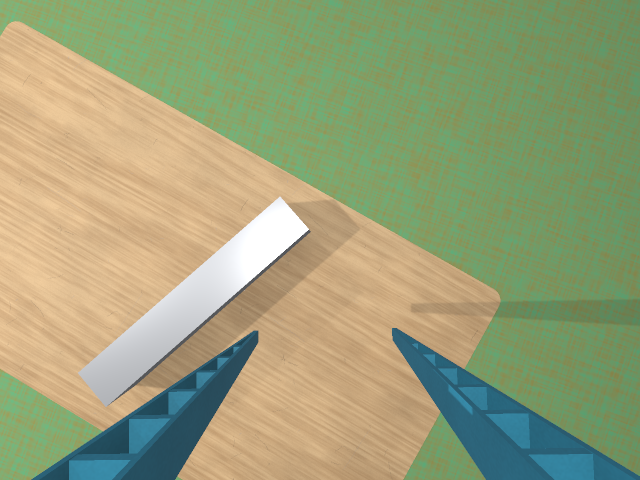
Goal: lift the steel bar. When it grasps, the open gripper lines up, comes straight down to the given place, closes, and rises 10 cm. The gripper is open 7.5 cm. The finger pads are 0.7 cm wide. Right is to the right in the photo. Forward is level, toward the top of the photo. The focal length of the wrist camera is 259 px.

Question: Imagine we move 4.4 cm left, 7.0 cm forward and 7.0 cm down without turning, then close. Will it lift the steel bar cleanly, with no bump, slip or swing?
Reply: No.
